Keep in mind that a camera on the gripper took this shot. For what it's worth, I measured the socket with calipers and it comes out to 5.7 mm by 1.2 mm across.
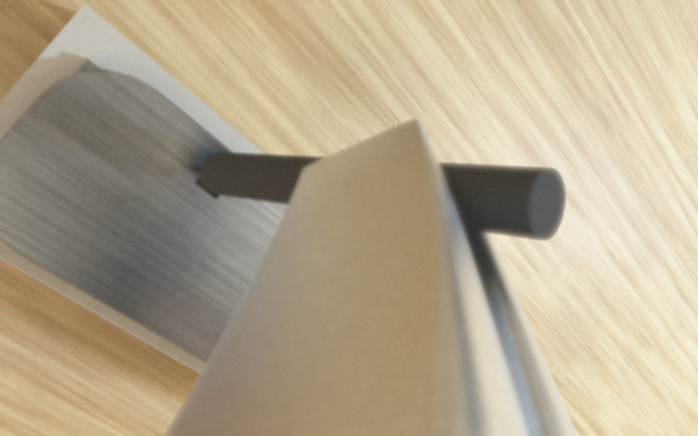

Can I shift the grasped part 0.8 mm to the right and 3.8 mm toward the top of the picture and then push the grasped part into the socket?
No. That move goes the wrong way. Swing the grasped part's rear end 23.6° to the left and 3.6° toward the bottom of the picture, pivoting on its leading end. Turn it 30.7° clockwise, as seen from its rear end. Shift the grasped part 0.8 mm to the right and 3.8 mm toward the bottom of the picture. Then push it straight in.
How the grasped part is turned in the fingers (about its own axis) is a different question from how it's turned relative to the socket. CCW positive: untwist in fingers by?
-30.7°
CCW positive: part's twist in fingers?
+30.7°
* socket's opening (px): [207, 188]
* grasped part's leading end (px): [204, 171]
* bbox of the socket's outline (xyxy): [194, 177, 220, 198]
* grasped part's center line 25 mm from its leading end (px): [283, 179]
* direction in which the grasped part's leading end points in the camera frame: [-0.72, -0.11, 0.68]
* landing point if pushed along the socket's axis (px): [202, 170]
